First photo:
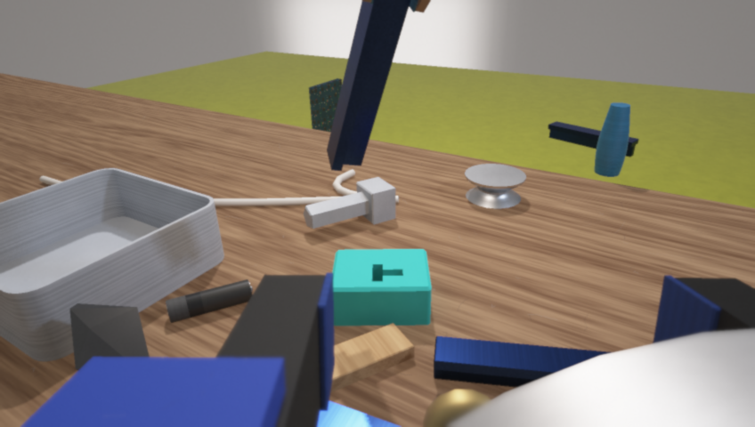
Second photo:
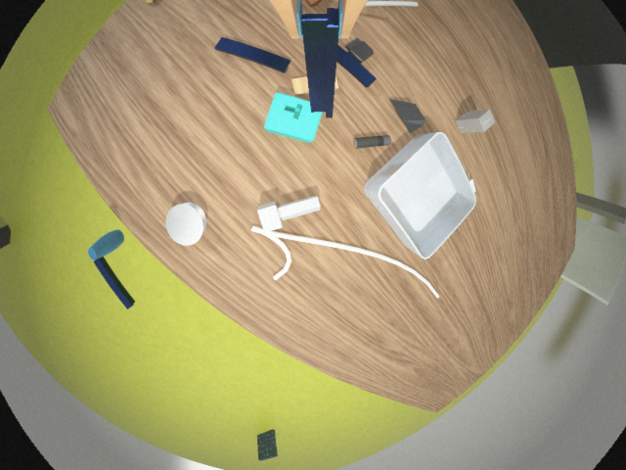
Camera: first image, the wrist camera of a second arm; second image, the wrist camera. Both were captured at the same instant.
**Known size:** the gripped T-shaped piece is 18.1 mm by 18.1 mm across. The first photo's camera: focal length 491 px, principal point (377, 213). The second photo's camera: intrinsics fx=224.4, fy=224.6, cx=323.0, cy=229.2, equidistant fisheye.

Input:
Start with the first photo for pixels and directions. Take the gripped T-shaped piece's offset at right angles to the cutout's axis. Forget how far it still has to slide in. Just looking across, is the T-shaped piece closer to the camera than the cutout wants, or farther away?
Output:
farther away

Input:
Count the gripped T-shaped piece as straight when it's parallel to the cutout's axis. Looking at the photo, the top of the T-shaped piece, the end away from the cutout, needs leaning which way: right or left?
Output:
left

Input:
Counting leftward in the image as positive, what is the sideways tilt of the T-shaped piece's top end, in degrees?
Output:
-16°

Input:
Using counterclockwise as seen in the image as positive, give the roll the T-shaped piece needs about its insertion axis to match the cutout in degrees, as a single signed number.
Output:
-15

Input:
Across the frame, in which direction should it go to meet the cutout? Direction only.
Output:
right

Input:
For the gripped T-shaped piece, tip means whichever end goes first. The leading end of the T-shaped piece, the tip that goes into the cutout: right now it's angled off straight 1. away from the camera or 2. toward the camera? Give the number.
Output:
1

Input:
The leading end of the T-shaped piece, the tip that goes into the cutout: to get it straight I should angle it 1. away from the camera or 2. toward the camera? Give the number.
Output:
2

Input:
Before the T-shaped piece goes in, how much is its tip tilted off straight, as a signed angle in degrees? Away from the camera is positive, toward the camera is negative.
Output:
+15°
